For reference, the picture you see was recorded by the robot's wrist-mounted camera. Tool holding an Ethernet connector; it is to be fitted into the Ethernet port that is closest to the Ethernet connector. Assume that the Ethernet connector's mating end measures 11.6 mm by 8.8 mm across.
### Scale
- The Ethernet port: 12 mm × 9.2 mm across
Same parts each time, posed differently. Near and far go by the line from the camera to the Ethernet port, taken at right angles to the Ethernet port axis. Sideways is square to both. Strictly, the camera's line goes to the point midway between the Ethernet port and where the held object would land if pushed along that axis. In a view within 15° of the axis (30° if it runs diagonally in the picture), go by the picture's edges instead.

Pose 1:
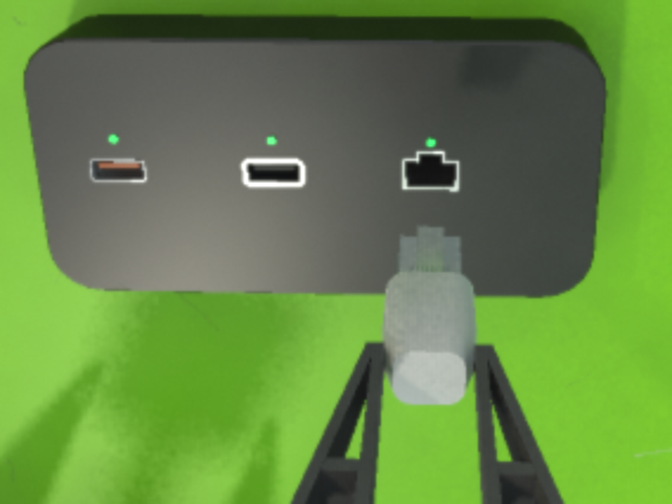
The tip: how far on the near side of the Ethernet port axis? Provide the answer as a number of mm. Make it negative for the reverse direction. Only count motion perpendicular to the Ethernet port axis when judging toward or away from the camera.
0.0

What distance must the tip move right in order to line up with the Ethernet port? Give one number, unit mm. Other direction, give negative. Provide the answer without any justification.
0.0

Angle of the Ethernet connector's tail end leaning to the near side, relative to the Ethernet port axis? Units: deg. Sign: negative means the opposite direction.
0

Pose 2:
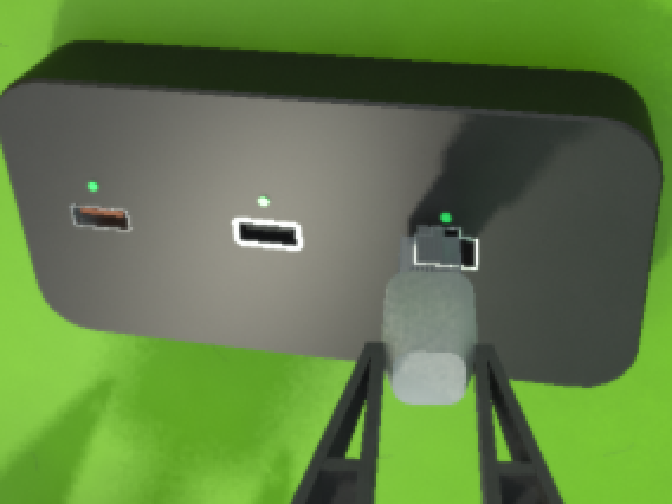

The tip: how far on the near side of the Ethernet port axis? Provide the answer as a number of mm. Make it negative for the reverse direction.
1.2

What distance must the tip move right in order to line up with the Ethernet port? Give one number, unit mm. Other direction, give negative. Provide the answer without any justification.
3.1

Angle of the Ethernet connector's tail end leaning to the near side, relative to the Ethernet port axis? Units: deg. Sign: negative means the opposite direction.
8

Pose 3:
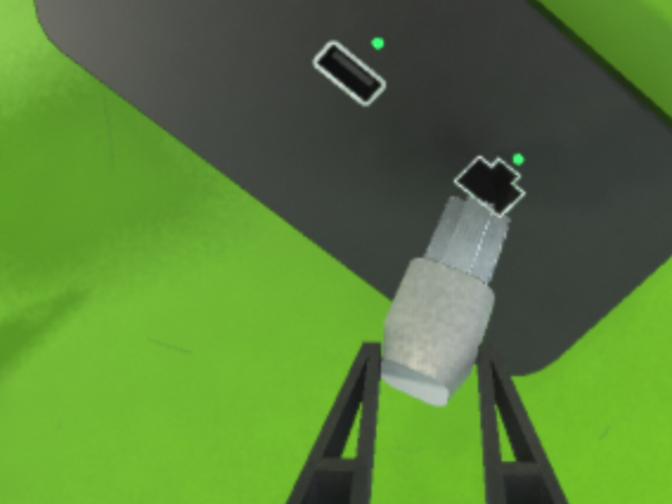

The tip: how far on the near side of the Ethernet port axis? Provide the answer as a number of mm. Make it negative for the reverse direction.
0.8

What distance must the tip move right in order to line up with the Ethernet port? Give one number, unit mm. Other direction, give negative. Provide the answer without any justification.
3.0

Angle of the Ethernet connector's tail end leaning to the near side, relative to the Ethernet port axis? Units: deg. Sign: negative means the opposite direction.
-21

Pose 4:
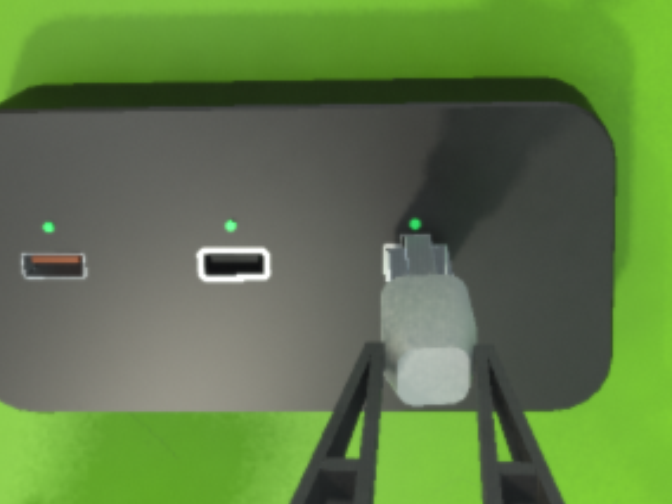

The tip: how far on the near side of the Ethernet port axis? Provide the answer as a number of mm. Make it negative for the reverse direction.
1.6

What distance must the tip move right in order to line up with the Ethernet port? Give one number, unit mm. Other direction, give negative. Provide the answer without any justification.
-0.2

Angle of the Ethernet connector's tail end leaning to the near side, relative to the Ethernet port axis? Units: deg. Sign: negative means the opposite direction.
-1

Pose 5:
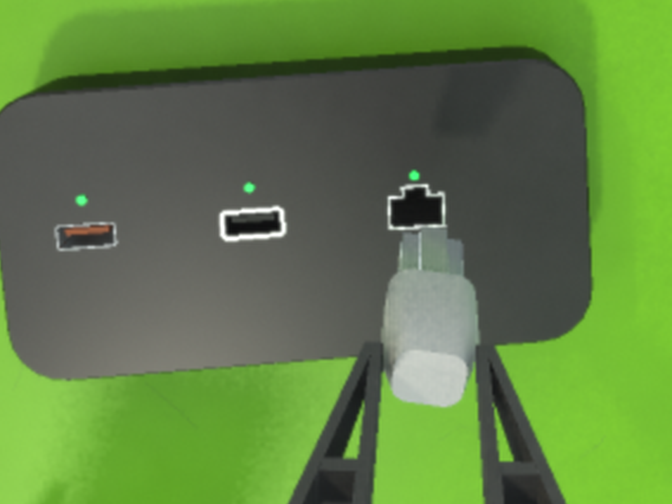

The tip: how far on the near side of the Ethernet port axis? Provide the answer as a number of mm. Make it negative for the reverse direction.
0.9

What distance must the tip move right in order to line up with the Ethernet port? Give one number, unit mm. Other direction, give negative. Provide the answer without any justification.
-1.9

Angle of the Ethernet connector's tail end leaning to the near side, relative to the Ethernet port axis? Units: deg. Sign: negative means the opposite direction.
-10

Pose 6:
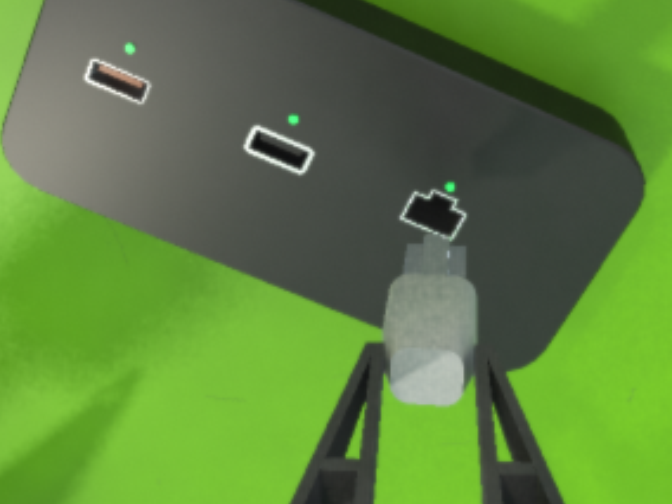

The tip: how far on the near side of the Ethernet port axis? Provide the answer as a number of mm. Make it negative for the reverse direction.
2.3

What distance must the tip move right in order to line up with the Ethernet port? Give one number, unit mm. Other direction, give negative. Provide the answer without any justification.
-0.9

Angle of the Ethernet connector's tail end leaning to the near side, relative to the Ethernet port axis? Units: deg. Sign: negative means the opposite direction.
6

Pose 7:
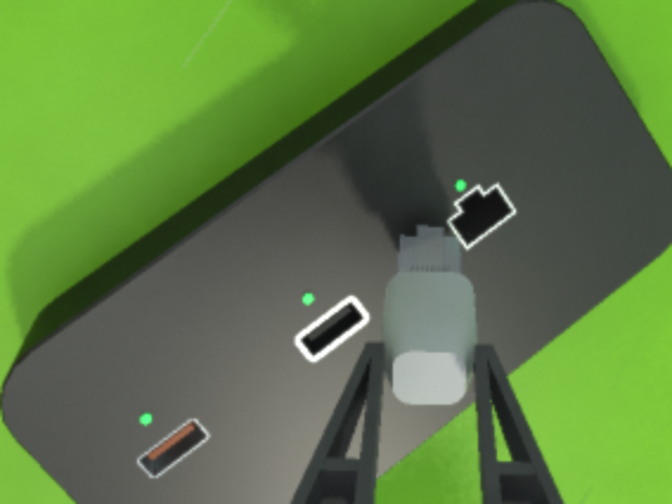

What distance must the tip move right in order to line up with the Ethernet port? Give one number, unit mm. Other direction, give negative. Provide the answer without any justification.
12.3

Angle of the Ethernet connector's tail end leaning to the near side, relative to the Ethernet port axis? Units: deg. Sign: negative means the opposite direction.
-1

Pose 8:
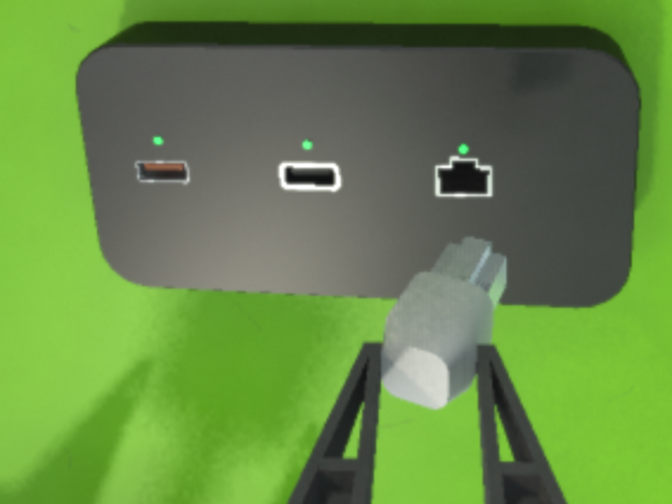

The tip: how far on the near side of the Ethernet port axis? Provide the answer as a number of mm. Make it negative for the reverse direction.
0.2

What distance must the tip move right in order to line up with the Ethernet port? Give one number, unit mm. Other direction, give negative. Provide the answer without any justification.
-4.0

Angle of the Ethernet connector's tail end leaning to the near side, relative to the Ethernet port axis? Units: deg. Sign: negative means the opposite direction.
2
